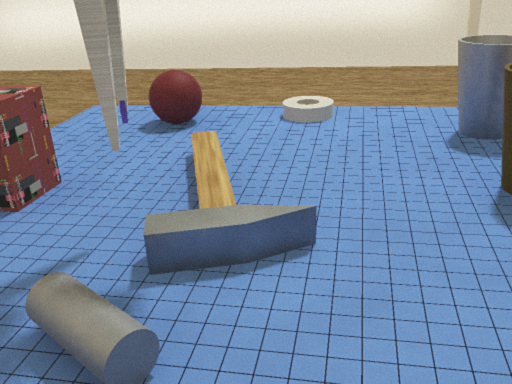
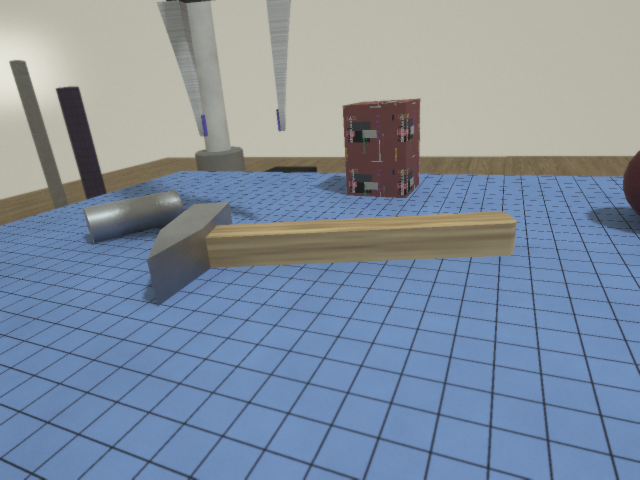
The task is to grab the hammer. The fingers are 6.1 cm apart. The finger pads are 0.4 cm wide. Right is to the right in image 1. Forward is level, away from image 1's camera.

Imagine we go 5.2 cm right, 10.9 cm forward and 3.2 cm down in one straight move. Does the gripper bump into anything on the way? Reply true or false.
false
